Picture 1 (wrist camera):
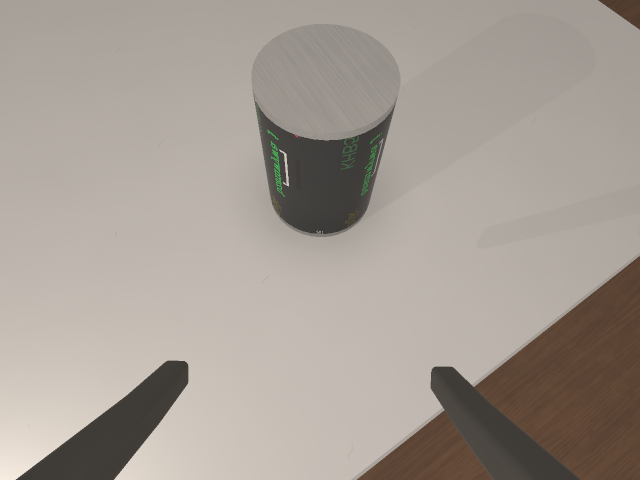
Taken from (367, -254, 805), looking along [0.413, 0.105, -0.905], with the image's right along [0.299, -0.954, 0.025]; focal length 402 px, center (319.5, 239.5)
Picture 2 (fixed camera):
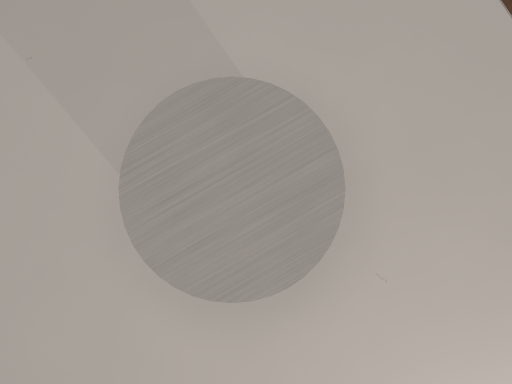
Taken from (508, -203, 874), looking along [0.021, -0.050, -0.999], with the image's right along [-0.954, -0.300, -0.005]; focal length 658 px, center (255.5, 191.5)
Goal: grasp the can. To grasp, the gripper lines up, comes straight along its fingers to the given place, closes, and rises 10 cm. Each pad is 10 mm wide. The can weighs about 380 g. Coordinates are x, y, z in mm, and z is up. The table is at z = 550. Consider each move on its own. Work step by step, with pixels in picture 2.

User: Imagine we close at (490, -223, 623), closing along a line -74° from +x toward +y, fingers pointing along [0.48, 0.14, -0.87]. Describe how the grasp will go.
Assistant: Open fingertips: (320, 306) and (322, 79)
Their height above the table: 73 mm
Way in: clear.
The fingers overlap it by 16 mm from their tips.
They meet a corner or a slope.
That's too steep for friction to hold.
Answer: It slips out as the fingers close.

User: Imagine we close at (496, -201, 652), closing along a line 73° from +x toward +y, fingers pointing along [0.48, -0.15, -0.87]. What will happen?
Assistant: Open fingertips: (217, 350) and (363, 137)
Their height above the table: 102 mm
Way in: clear.
The fingers overlap it by 12 mm from their tips.
They meet a corner or a slope.
That's too steep for friction to hold.
Answer: It slips out as the fingers close.
